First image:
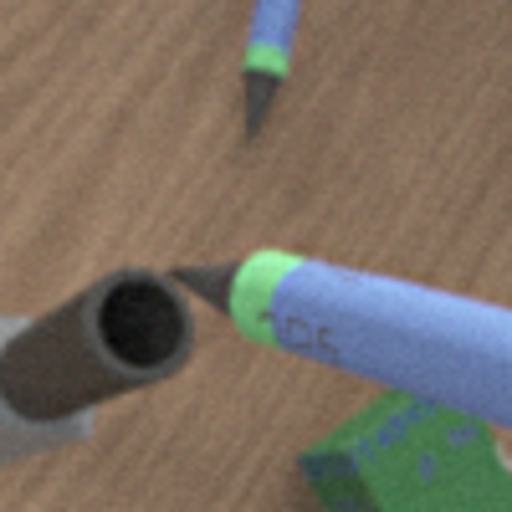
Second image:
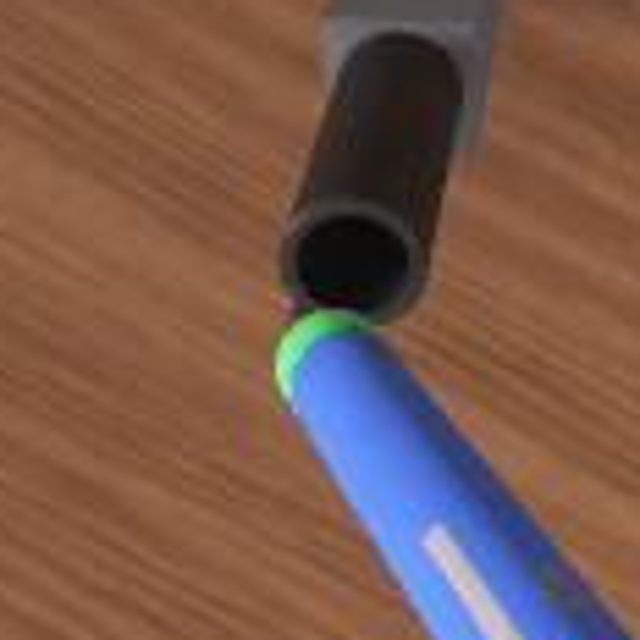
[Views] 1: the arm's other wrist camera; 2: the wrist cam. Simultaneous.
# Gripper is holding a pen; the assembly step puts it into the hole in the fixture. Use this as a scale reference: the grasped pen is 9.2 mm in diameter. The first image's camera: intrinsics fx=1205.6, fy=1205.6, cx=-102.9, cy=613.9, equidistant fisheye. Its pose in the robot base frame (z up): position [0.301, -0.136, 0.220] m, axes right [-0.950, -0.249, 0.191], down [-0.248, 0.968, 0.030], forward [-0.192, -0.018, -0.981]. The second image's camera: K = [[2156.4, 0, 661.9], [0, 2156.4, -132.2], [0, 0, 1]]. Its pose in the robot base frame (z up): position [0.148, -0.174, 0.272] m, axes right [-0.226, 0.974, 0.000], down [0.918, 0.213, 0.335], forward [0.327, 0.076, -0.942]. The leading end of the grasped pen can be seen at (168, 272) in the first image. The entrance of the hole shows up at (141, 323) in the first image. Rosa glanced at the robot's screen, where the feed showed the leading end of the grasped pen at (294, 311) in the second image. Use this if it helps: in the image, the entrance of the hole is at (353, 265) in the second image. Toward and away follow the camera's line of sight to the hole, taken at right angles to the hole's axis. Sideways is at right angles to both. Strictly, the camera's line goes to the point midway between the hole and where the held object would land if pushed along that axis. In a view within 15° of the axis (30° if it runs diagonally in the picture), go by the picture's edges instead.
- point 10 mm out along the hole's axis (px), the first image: (176, 305)
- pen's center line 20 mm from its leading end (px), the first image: (288, 303)
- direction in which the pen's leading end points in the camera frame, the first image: [-0.41, -0.38, 0.83]
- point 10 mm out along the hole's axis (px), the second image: (338, 321)
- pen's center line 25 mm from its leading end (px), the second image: (351, 391)
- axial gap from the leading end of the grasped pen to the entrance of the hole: 8.1 mm
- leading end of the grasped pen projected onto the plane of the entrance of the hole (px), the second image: (308, 266)
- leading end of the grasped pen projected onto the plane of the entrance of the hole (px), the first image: (140, 288)
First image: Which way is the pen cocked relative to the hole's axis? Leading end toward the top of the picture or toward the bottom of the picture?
up
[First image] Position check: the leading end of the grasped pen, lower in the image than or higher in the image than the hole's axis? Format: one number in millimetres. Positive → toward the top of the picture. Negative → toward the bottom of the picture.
3.7
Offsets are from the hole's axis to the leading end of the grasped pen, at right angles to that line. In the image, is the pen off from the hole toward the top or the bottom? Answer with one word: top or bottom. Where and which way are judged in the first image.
top
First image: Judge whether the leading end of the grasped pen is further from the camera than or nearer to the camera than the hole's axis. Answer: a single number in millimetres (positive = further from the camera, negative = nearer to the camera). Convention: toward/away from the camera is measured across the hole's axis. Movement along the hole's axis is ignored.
2.2
